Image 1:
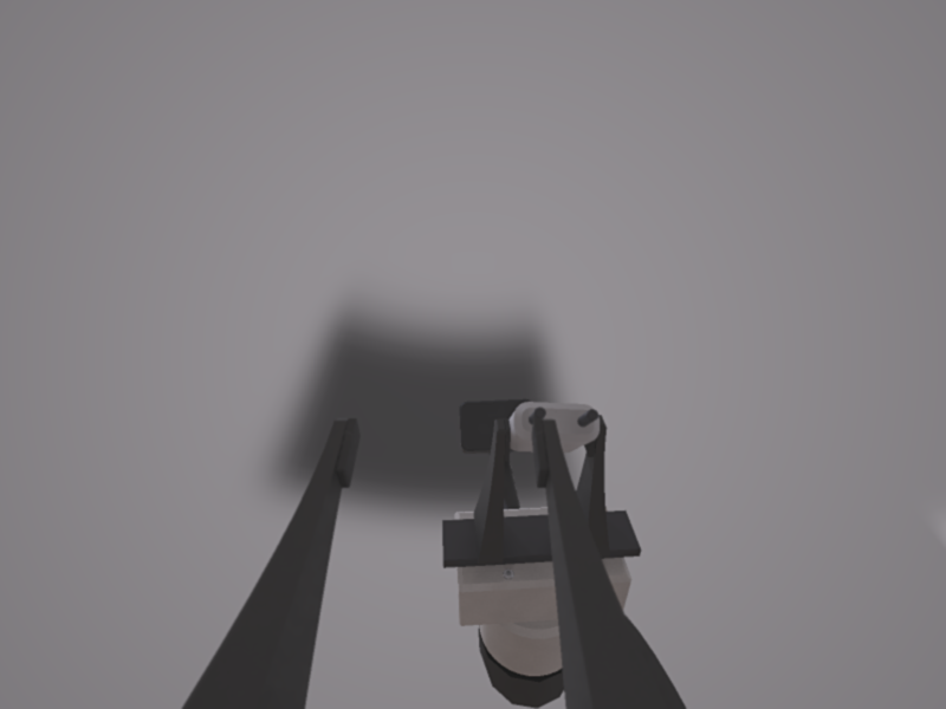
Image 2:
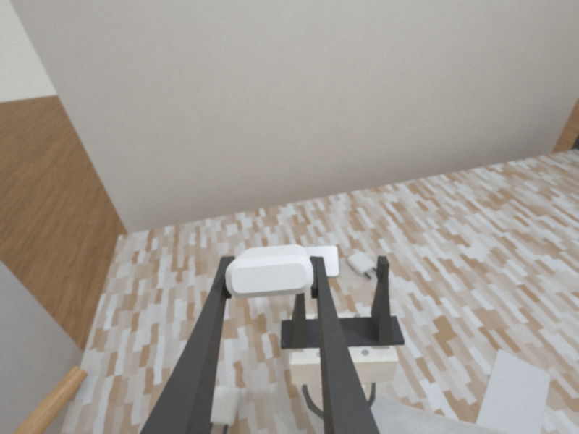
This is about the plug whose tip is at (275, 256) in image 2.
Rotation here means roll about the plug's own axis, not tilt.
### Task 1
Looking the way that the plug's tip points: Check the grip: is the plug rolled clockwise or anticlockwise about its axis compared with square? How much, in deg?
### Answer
5° anticlockwise
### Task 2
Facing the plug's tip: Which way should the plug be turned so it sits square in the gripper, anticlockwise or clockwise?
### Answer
Anticlockwise
